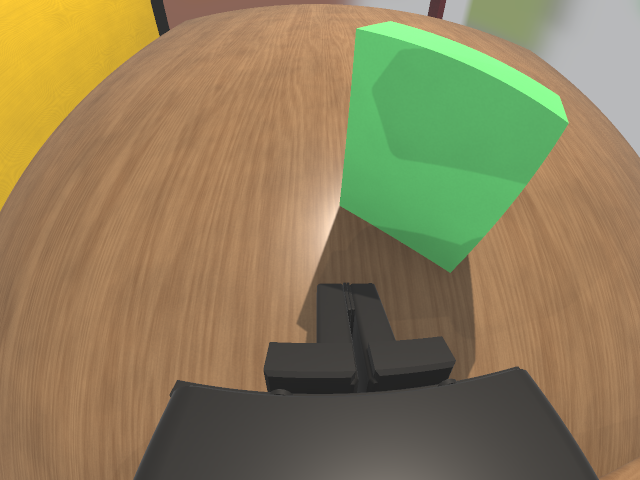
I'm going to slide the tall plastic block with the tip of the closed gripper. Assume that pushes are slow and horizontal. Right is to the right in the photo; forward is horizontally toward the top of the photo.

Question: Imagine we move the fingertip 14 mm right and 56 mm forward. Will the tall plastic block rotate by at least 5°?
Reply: Yes.
